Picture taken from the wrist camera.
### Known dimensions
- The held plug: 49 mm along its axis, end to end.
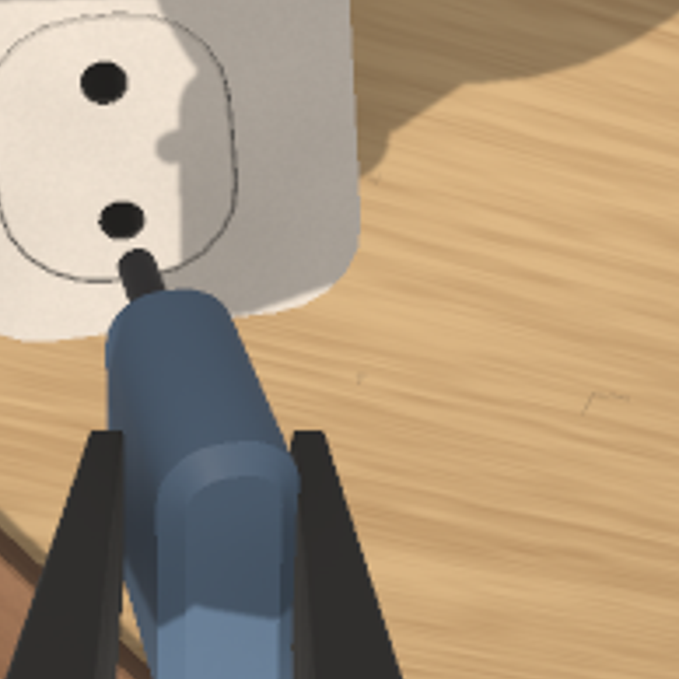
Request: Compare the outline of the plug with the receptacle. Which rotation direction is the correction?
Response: Counterclockwise

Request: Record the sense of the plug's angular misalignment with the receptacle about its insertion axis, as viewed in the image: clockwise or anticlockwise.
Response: clockwise

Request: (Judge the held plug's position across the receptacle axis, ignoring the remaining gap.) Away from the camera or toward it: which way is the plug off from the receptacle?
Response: away

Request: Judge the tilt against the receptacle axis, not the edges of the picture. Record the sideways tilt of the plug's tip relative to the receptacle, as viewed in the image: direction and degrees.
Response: Left, 6.8°

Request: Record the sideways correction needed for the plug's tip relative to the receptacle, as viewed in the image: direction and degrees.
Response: Right, 6.8°

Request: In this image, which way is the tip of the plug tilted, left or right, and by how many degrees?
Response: Left, 6.8 degrees
